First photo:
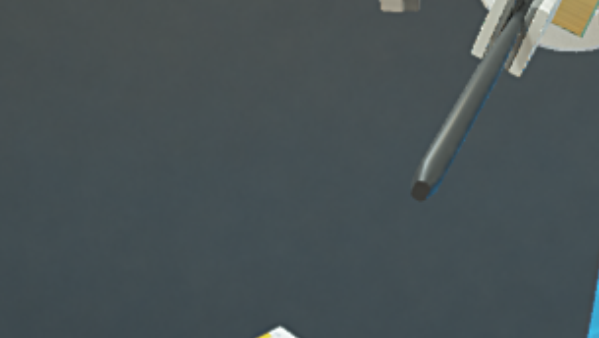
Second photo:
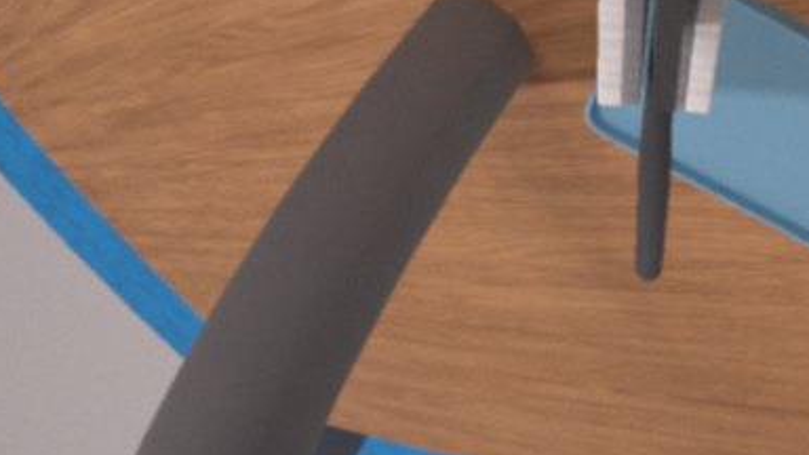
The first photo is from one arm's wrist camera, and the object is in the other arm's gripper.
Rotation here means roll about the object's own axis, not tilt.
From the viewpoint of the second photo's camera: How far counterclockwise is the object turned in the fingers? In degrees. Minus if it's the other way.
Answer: 3
